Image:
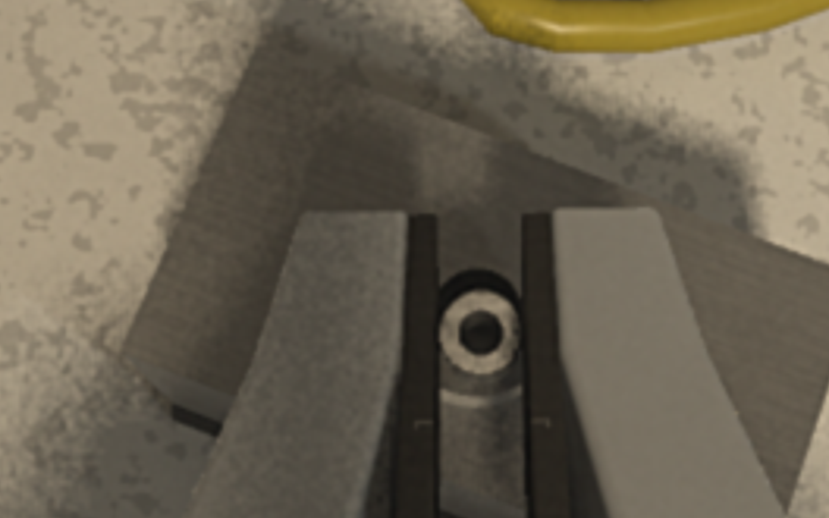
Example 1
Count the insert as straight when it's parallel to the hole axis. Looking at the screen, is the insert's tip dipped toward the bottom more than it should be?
No
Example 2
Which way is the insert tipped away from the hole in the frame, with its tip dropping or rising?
rising
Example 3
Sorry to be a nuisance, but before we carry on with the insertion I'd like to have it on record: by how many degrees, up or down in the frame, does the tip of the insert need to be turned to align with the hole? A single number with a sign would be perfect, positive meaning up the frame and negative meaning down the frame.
-6°
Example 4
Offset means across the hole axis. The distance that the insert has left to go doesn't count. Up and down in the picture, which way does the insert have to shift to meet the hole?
Up
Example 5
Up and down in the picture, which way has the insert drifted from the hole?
Down
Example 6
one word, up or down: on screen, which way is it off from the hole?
down
